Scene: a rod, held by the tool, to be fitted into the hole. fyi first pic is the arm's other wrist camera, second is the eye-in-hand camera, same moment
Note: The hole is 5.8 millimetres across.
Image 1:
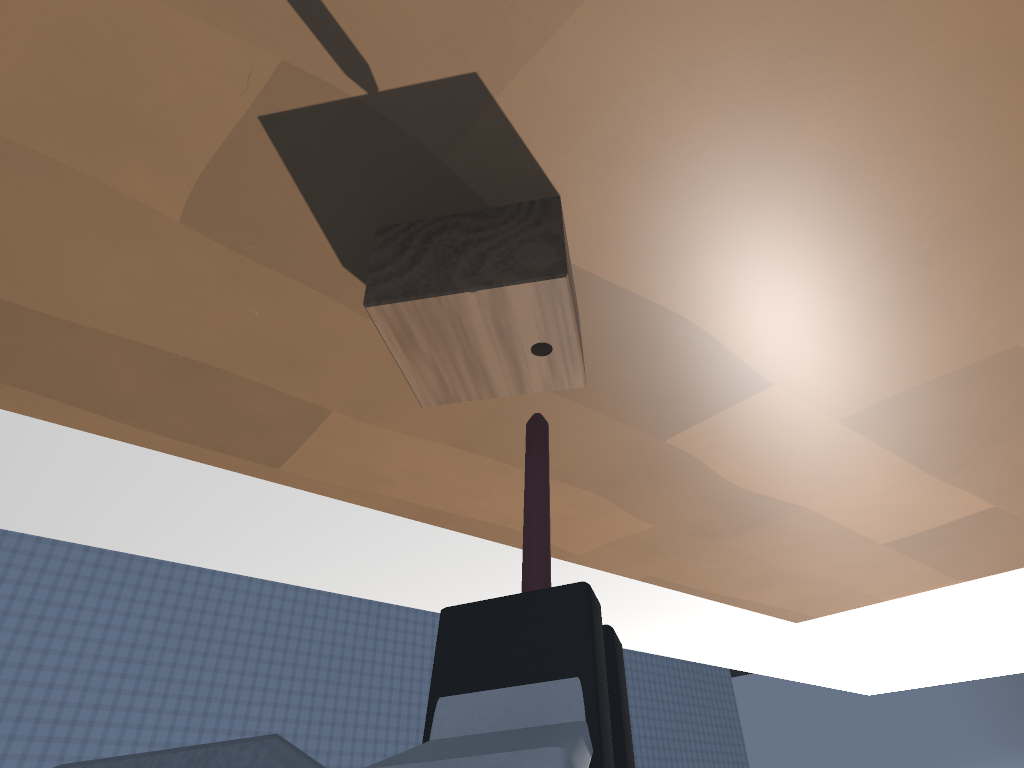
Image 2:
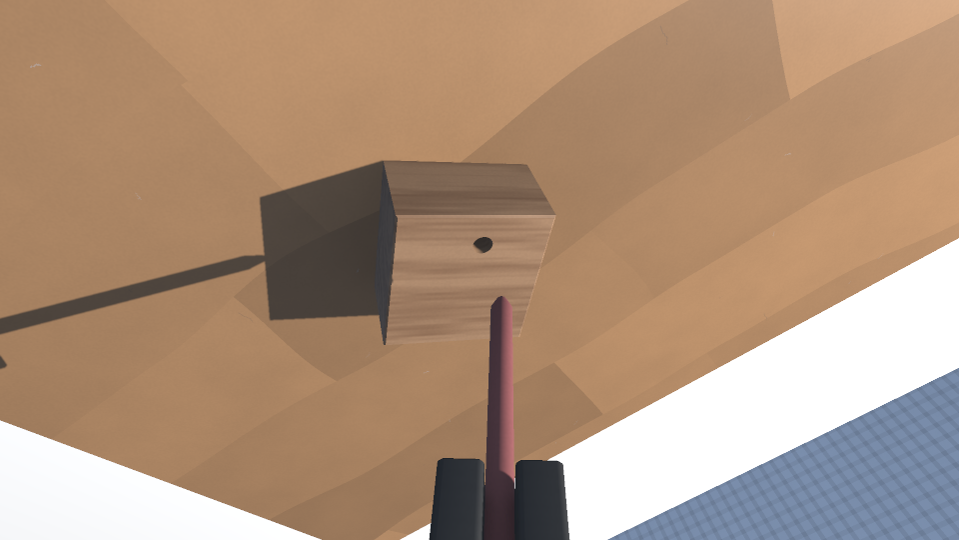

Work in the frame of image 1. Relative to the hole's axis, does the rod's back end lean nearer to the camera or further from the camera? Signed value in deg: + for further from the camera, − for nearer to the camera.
-16

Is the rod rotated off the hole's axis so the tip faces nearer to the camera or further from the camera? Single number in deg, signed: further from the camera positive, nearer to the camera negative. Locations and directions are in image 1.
16
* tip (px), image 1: [537, 416]
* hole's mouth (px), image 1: [541, 349]
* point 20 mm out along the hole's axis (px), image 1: [545, 414]
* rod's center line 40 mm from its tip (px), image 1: [536, 557]
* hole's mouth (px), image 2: [482, 245]
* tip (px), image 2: [501, 300]
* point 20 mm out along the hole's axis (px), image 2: [501, 293]
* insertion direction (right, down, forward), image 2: [-0.23, -0.64, 0.73]
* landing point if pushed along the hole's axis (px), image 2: [482, 250]
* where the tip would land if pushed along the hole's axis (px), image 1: [534, 351]

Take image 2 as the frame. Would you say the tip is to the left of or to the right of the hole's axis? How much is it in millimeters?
left, 0.6 mm
